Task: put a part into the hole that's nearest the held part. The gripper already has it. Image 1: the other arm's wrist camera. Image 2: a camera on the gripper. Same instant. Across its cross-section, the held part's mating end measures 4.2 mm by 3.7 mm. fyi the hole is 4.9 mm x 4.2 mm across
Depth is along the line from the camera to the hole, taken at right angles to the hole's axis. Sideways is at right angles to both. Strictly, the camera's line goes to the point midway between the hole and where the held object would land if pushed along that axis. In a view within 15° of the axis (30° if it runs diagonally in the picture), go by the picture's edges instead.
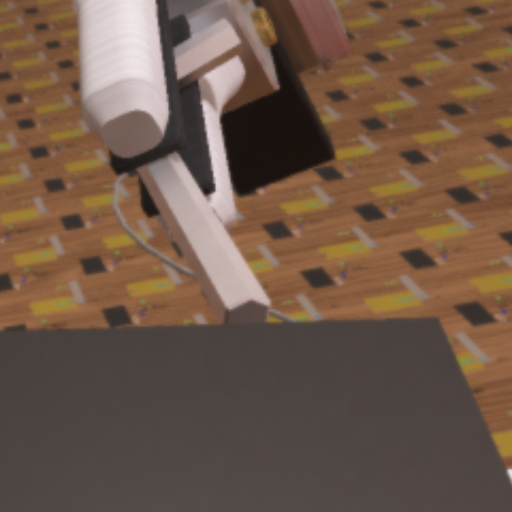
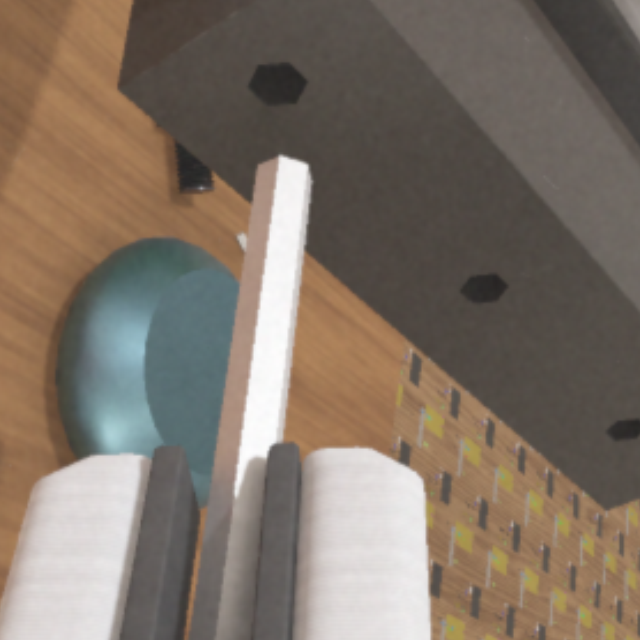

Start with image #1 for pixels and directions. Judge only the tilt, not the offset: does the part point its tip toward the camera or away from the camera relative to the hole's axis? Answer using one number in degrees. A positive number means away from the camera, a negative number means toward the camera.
-9

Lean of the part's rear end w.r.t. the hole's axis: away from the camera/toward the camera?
Away

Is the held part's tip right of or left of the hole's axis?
Left

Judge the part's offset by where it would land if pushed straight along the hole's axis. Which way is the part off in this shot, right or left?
It's off to the left.

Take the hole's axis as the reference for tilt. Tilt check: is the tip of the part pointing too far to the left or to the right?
right
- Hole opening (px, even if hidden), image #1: [289, 409]
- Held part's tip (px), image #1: [247, 317]
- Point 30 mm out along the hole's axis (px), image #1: [209, 143]
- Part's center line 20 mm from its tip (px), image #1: [173, 189]
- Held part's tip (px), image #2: [285, 170]
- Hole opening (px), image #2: [277, 84]
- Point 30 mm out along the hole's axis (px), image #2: [273, 402]
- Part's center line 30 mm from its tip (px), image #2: [230, 589]
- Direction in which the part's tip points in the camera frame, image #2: [0.05, -0.83, 0.55]
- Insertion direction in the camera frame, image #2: [-0.07, -0.70, 0.71]
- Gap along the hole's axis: 9.0 mm
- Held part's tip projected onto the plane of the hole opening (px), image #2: [285, 93]
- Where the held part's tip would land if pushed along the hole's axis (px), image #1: [274, 410]

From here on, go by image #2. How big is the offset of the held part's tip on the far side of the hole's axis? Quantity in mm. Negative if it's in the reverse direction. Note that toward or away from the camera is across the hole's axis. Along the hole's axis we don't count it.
0.9
